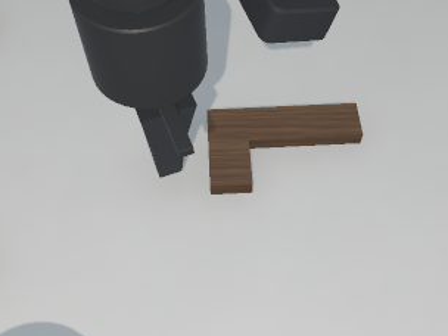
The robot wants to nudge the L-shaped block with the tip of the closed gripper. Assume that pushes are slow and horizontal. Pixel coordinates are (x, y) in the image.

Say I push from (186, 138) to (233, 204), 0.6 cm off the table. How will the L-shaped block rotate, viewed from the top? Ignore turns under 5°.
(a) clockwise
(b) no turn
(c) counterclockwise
c
